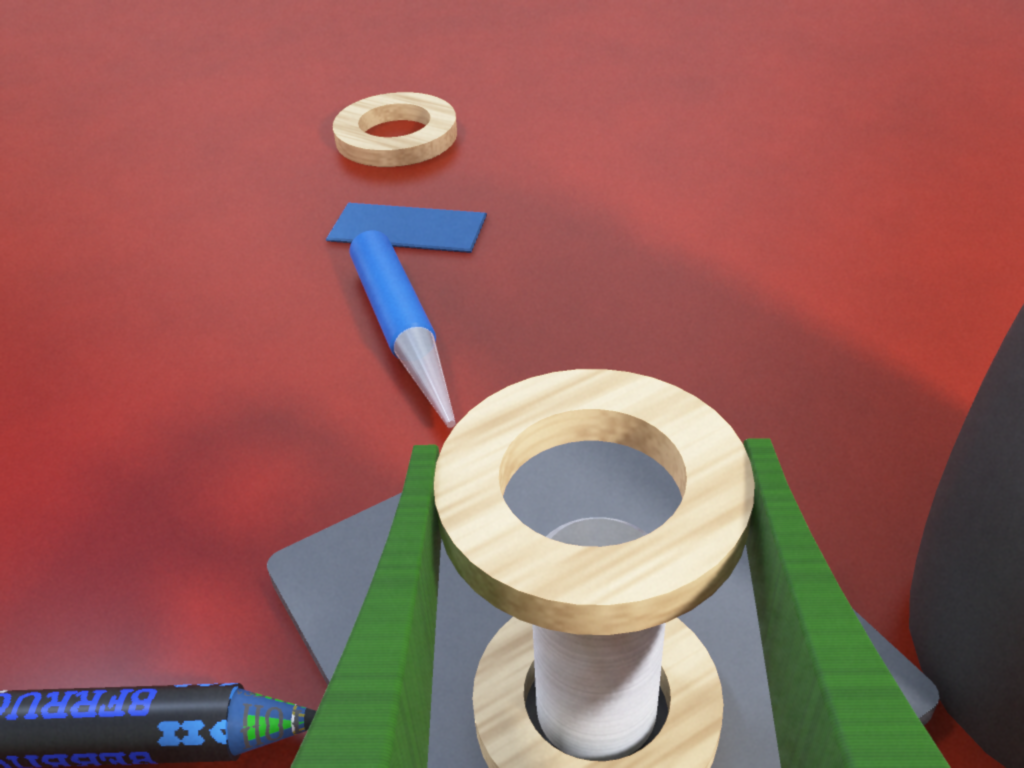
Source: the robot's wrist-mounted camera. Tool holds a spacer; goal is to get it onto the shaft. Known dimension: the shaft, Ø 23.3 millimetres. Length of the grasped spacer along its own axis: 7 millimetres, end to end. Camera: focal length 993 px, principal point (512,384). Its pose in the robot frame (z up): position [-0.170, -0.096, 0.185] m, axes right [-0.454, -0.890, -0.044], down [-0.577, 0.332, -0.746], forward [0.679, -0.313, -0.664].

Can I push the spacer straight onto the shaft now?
Yes. It's lined up and straight, so push it straight on.
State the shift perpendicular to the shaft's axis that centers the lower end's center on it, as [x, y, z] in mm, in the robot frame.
[-0.2, -1.5, 0.0]
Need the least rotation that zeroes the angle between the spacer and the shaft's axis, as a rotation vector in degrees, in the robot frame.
[0, 0, 0]
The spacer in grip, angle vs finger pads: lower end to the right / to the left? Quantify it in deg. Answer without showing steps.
right, 0.4 degrees
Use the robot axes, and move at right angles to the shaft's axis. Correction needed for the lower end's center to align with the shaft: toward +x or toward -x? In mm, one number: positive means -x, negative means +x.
0.2
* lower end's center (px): (591,504)
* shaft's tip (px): (599,563)
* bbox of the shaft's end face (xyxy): [541, 518, 658, 611]
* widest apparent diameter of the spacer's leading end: 309 px
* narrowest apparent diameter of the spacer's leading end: 234 px
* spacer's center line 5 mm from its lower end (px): (592,482)
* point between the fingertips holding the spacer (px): (589,465)
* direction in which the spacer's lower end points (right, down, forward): [0.05, 0.75, 0.66]
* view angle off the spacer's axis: 41.3 degrees
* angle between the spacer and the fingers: 90.0 degrees
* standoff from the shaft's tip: 15.1 mm
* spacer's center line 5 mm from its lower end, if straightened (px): (592,482)
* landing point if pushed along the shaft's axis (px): (591,565)
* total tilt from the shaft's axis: 0.3 degrees
